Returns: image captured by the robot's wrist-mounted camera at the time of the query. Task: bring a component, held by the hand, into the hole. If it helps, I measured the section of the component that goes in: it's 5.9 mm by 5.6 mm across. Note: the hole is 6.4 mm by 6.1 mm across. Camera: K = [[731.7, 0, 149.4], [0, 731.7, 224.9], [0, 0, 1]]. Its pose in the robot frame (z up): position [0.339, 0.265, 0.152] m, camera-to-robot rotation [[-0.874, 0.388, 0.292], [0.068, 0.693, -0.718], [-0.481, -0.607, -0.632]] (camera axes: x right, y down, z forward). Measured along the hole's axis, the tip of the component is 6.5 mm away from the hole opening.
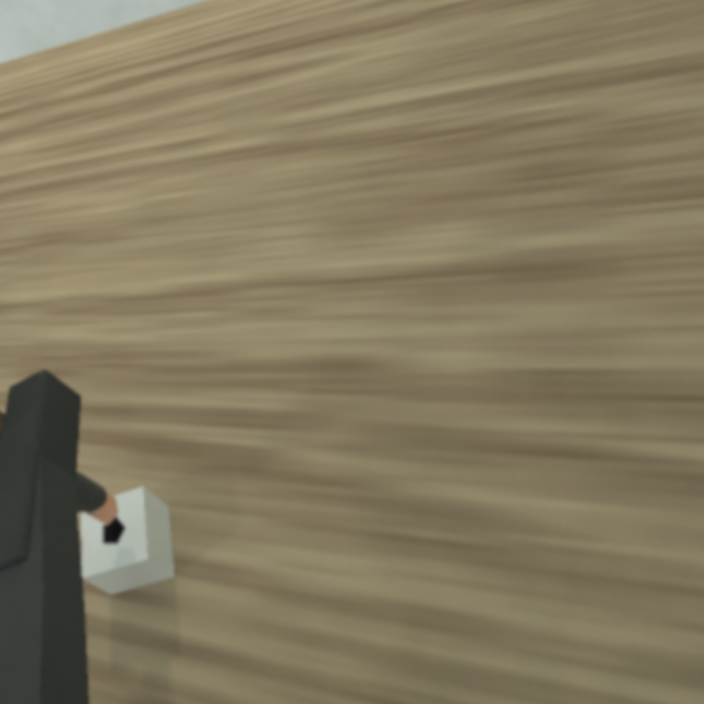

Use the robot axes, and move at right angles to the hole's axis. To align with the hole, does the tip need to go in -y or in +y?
+y
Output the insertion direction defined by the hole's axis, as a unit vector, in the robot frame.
[0.00, 0.00, -1.00]
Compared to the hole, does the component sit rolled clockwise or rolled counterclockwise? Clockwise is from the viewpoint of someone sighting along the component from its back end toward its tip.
clockwise
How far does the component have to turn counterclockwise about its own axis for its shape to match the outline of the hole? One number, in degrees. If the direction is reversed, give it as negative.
25
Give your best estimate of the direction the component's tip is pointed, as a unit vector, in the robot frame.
[-0.12, 0.04, -0.99]
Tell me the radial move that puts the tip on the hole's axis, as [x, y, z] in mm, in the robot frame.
[2.9, 1.3, 0.0]
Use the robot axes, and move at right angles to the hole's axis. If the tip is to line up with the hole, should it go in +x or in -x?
+x
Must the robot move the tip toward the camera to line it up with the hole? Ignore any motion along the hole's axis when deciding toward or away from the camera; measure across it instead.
no
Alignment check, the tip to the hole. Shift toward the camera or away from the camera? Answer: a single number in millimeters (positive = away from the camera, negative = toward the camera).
1.3
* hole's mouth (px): [113, 531]
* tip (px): [108, 511]
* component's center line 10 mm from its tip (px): [79, 494]
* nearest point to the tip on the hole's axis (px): [97, 521]
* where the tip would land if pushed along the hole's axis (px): [124, 522]
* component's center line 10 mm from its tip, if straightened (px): [84, 494]
